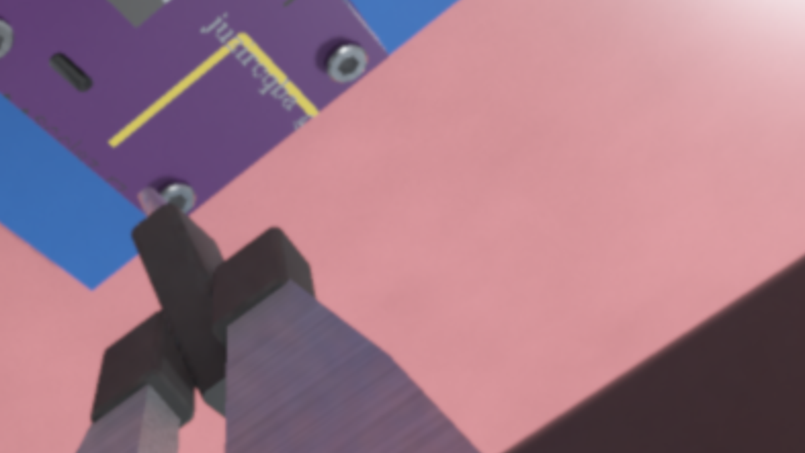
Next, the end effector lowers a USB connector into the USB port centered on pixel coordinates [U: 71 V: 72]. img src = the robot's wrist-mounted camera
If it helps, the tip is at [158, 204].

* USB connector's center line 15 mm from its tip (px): [190, 276]
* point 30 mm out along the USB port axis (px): [123, 200]
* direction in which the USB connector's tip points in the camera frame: [-0.29, -0.68, 0.67]
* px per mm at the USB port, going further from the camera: 5.7
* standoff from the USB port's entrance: 22 mm
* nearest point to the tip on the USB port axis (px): [109, 164]
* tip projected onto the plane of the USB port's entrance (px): [118, 112]

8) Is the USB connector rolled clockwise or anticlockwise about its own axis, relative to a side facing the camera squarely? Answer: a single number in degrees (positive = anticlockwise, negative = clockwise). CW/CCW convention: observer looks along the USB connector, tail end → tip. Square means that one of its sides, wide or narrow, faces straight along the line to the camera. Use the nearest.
18

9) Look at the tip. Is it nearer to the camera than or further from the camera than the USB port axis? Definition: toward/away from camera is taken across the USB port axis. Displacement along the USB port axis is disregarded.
further
